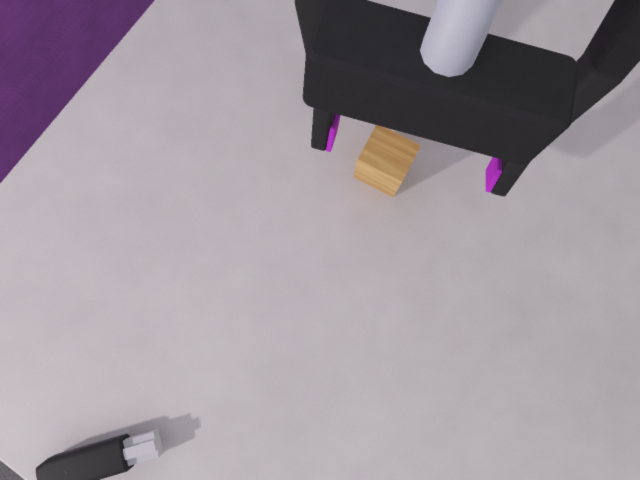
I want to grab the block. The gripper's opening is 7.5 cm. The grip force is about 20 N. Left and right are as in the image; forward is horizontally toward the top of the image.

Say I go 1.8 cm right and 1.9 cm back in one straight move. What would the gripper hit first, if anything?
The block
